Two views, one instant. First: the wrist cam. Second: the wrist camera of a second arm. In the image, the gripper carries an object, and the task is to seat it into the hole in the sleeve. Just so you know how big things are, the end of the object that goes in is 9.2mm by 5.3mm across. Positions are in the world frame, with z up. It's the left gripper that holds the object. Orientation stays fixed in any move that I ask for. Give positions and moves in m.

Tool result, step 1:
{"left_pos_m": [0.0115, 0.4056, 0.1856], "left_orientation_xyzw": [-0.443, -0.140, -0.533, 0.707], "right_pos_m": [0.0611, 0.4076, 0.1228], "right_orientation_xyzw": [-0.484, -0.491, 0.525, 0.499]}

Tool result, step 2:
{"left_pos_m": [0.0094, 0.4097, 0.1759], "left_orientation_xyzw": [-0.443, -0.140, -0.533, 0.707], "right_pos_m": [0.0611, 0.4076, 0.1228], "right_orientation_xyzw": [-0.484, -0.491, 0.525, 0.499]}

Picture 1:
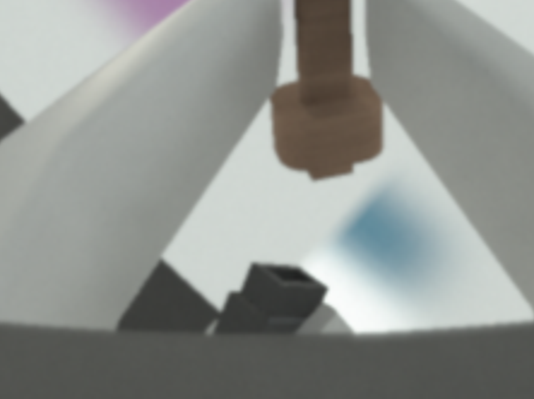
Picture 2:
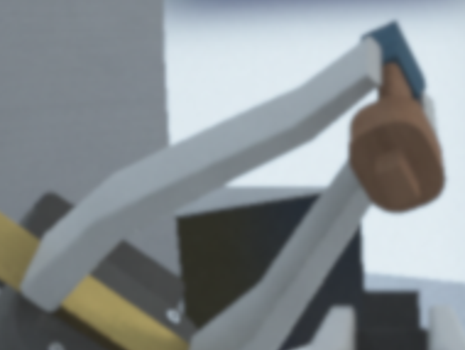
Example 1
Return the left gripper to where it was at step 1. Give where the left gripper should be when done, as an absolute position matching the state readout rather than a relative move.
[0.0115, 0.4056, 0.1856]

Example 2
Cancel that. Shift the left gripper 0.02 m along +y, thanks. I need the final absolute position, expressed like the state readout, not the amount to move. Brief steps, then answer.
Now at [0.0094, 0.4097, 0.1759]
Move by [0.0000, 0.0200, 0.0000]
x: 0.0094 + 0.0000 = 0.0094
y: 0.4097 + 0.0200 = 0.4297
z: 0.1759 + 0.0000 = 0.1759
Answer: [0.0094, 0.4297, 0.1759]
